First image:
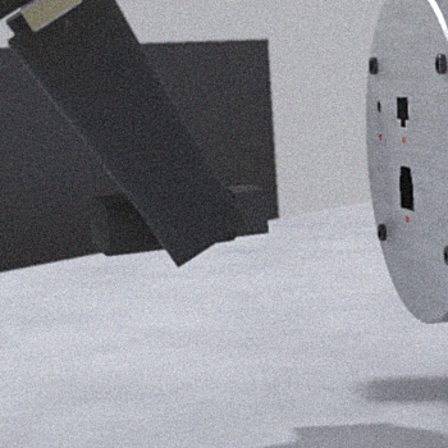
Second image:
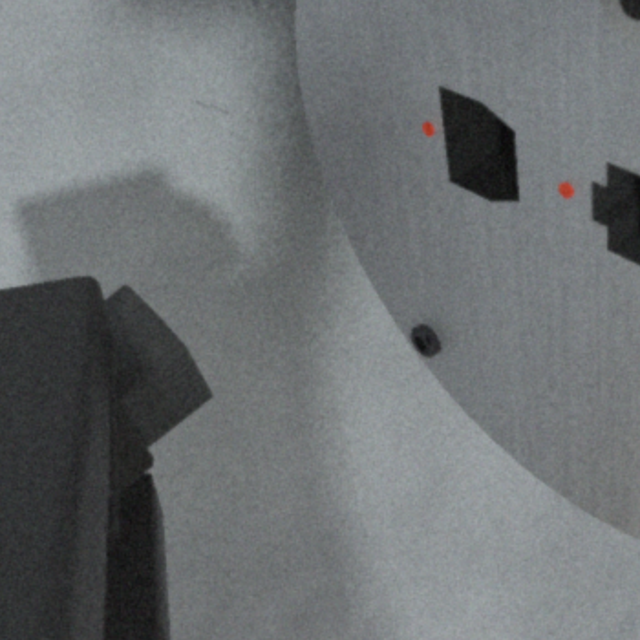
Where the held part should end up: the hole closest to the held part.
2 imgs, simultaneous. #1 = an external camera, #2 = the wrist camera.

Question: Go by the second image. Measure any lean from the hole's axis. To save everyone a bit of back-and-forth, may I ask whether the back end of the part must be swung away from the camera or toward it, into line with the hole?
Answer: Toward
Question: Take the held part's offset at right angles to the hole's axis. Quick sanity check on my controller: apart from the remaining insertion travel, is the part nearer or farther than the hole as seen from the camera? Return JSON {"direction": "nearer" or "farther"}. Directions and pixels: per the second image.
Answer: {"direction": "farther"}
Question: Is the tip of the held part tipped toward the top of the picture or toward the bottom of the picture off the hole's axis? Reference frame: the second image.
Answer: up
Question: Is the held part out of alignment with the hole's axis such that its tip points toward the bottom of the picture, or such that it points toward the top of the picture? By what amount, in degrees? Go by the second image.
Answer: up, 6.7 degrees
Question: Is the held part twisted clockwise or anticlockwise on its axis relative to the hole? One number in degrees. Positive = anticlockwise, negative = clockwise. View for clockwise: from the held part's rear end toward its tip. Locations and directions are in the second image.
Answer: -6.3
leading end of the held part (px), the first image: (259, 207)
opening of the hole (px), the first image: (406, 188)
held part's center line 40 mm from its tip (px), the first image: (127, 223)
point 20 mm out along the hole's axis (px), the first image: (342, 192)
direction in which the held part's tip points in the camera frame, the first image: [0.90, -0.14, 0.42]
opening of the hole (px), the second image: (479, 150)
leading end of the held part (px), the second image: (173, 344)
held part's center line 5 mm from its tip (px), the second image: (141, 370)
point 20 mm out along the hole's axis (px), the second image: (352, 228)
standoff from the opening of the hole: 46.1 mm
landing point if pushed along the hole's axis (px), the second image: (468, 163)
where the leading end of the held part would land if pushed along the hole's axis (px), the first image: (409, 196)
